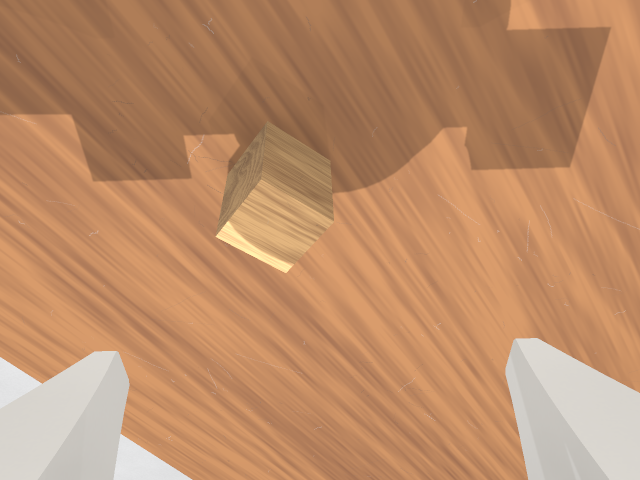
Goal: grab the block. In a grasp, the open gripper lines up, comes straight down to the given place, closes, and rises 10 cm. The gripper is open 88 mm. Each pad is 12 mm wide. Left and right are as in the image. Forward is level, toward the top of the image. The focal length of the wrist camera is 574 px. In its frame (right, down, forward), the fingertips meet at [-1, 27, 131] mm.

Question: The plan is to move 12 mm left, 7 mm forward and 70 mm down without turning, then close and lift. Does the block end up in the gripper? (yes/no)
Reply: yes

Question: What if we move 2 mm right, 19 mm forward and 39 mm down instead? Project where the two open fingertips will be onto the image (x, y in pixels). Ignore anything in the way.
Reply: [150, 200] and [489, 190]

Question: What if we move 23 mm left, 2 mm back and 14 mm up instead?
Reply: [0, 424] and [417, 412]

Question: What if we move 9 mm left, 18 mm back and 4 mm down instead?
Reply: [104, 400] and [453, 390]
